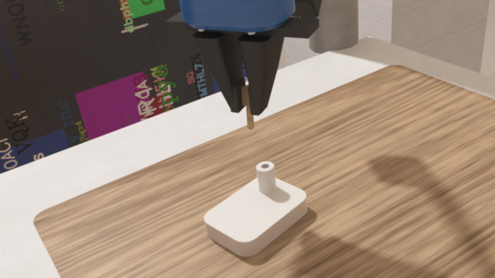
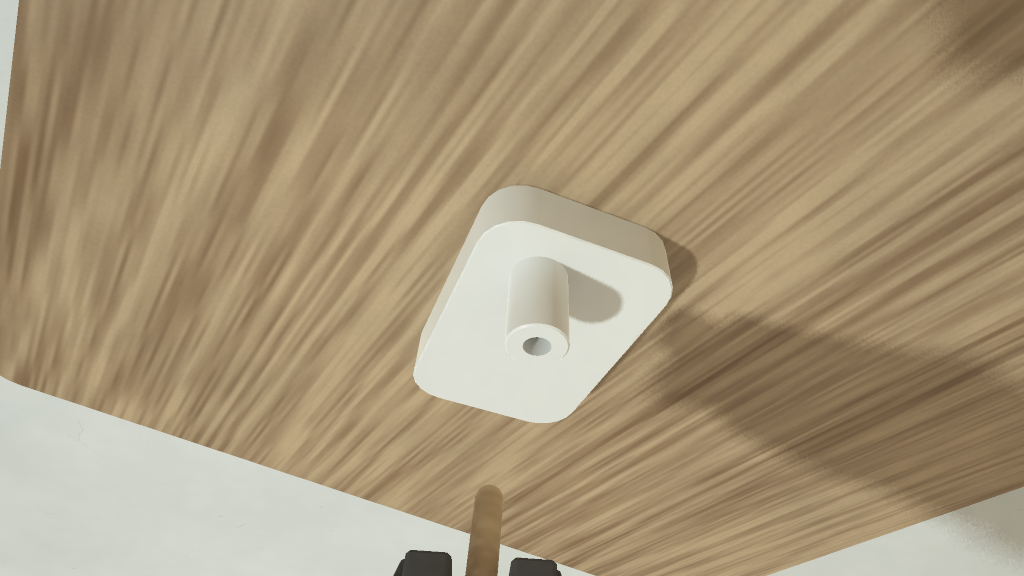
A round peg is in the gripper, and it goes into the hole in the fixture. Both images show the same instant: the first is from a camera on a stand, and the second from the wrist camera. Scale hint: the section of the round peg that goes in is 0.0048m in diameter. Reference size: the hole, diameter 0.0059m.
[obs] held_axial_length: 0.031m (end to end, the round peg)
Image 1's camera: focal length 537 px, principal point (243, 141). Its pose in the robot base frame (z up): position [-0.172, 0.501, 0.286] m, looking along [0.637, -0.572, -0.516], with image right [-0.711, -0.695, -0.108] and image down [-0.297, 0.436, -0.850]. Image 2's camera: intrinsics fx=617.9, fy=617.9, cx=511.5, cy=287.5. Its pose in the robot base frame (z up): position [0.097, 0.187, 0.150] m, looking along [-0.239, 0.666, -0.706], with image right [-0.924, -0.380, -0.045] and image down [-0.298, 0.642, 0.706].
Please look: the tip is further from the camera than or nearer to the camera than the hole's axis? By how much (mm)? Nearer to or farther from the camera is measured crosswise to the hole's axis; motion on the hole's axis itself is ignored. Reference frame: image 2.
Further, 1 mm
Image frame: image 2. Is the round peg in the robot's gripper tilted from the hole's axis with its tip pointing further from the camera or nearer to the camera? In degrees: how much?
Further, 9°
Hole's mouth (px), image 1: (265, 166)
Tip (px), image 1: (250, 129)
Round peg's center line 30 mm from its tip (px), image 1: (248, 88)
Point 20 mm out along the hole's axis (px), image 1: (262, 142)
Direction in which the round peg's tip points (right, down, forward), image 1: [0.06, 0.92, 0.38]
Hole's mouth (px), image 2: (537, 346)
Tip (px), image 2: (490, 487)
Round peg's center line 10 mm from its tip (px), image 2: (484, 541)
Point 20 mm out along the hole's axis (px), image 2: (535, 432)
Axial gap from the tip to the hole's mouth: 30 mm
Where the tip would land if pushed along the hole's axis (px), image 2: (500, 348)
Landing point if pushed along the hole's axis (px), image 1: (255, 165)
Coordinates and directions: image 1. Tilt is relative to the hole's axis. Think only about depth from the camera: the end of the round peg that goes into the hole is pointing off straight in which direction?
Toward the camera
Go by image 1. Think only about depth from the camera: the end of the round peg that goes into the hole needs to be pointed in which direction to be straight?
Away from the camera
